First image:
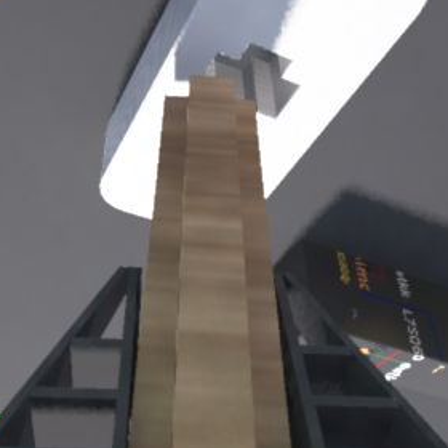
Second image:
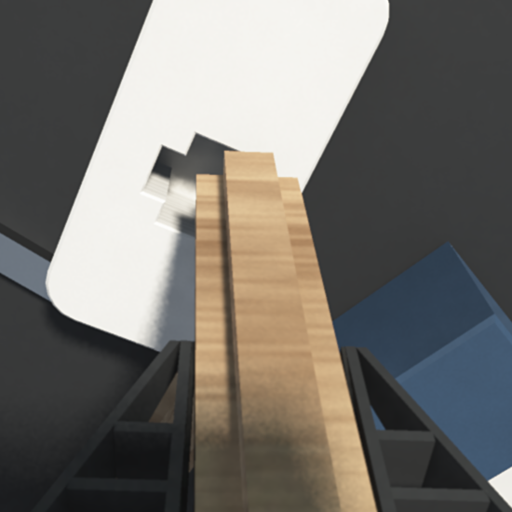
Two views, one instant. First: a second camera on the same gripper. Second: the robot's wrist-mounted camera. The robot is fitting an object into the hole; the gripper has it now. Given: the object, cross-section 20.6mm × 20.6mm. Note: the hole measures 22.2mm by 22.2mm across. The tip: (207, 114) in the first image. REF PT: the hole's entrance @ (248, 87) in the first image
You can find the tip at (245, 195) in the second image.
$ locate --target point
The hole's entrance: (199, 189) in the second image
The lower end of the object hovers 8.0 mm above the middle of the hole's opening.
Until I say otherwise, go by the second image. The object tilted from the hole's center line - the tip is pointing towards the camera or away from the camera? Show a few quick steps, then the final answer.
If it were straight, the object would be seen about 21° from end-on
It's seen about 29° from end-on
Its rear end leans 29 - 21 = 8° away from the camera, so its tip points towards the camera
Answer: Towards

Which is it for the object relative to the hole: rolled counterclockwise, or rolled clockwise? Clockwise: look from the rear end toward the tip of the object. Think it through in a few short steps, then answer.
Across its tip, its midline runs from (195, 194) to (295, 197)
Matched to the hole, that would run from (199, 178) to (290, 212)
So it's rolled about 21° counterclockwise
Answer: Counterclockwise

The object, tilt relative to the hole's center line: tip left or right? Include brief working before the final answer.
Tip at (245, 195)
50 mm back along its center line: (263, 357)
If it were straight, that would be at (254, 319)
The difference has a component of 10.4 px right
At about 6.71 px/mm, that's 10.4 / 6.71 = 1.5 mm
Its rear end leans asin(1.5 / 50) = 2° that way, so its tip points left
Answer: Left

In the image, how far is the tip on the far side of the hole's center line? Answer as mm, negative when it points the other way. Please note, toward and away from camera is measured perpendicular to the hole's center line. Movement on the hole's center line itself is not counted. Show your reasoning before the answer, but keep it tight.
The second image: tip at (245, 195), hole at (199, 189)
The first image: tip at (207, 114), hole at (248, 87)
Let g be the gap along the axis, d the offset away from the second image's camera, and s the offset to the right in the second image
s ≈ 9.8 mm
In the second image it looks 0.5 mm out along the axis: 0.36 g + 0.93 d - 0.08 s = 0.5
In the first image it looks 5.0 mm out along the axis: 0.63 g - 0.76 d - 0.14 s = 5.0
Solving: g = 8.0 mm, d = -1.7 mm
Answer: -1.7

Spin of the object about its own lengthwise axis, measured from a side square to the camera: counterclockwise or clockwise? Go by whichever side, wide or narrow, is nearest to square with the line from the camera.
Clockwise
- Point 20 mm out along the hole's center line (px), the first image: (254, 146)
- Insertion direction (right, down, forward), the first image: [0.01, -0.72, 0.69]
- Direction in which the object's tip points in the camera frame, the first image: [0.04, -0.62, 0.78]
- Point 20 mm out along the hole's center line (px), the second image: (196, 226)
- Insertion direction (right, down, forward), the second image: [-0.01, -0.41, 0.91]
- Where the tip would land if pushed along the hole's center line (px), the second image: (244, 182)
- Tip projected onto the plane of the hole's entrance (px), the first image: (207, 92)

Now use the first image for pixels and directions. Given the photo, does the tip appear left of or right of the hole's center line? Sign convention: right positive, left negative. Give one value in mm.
-9.9

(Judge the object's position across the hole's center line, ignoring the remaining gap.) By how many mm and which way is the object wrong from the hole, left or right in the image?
9.9 mm left
